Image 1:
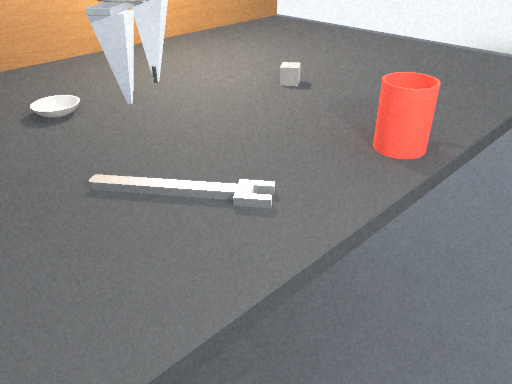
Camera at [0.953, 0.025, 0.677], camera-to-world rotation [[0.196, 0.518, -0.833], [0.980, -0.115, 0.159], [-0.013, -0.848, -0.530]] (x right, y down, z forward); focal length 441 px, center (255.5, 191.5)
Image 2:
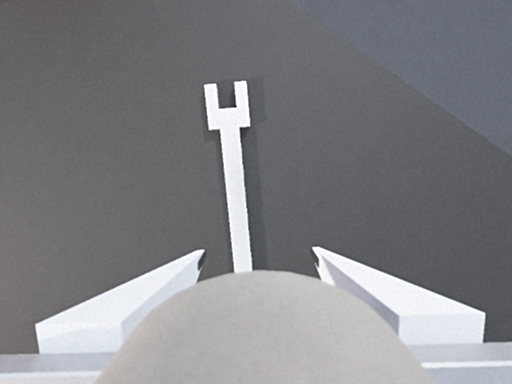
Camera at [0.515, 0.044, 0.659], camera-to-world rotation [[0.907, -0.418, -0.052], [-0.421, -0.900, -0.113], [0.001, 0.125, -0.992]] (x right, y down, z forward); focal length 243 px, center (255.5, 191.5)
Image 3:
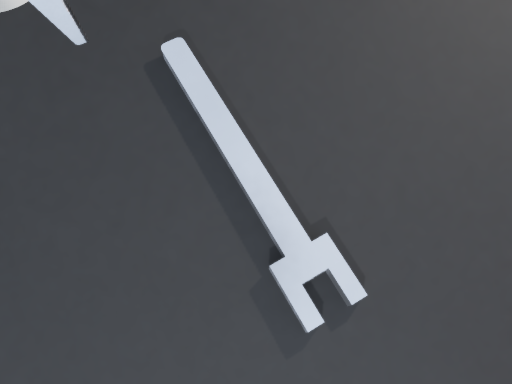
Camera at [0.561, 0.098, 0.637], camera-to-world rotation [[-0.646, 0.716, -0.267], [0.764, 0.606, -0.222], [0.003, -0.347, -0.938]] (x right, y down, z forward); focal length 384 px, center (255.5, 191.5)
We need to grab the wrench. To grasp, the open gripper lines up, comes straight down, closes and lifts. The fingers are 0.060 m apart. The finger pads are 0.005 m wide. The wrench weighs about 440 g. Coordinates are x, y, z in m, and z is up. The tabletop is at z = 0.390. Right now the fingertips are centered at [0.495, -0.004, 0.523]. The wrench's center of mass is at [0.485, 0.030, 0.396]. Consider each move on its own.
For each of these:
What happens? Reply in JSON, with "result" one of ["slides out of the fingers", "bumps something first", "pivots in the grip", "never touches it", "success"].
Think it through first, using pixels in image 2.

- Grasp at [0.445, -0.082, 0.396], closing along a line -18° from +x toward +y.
Open fingertips: [220, 290] and [271, 284]
Their height above the table: 0.006 m
Way in: clear.
The fingers overlap it by 0.005 m from their tips.
Width at the pads: 0.018 m
Once gripped, the pads press on it head-on.
Weight: about 440 g
Center of mass: [235, 184], 0.119 m horizontally from the middle of where it's gripped
That's more twist than the pads can resist.
Answer: {"result": "pivots in the grip"}

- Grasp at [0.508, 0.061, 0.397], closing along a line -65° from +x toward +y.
Open fingertips: [221, 131] and [264, 167]
Their height above the table: 0.007 m
Way in: a finger hits the wrench at [220, 130].
Answer: {"result": "bumps something first"}

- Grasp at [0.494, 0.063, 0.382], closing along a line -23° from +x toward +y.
Open fingertips: [205, 154] and [258, 152]
Their height above the table: -0.008 m
Way in: a finger hits the table at [258, 150].
Answer: {"result": "bumps something first"}

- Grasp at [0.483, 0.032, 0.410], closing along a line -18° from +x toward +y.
Open fingertips: [203, 188] and [261, 182]
Their height above the table: 0.020 m
Way in: clear.
Between the pads: nothing. They close 0.009 m short of it.
Answer: {"result": "never touches it"}

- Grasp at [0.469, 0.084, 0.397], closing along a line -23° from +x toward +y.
Open fingertips: [172, 146] and [228, 144]
Their height above the table: 0.007 m
Way in: a finger hits the wrench at [228, 146].
Answer: {"result": "bumps something first"}
